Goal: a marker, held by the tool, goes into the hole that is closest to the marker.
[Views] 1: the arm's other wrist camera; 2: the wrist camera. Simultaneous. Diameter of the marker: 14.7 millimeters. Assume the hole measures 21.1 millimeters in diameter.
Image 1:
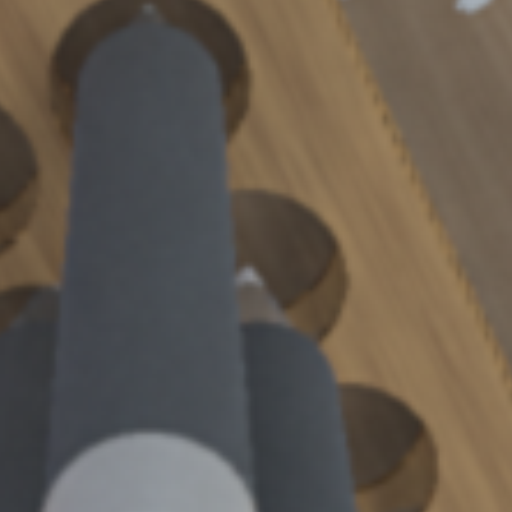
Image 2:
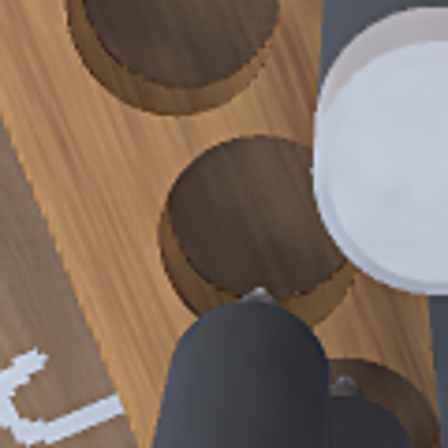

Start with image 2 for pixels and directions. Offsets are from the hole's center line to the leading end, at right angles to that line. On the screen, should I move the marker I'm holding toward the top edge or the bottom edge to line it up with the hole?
top
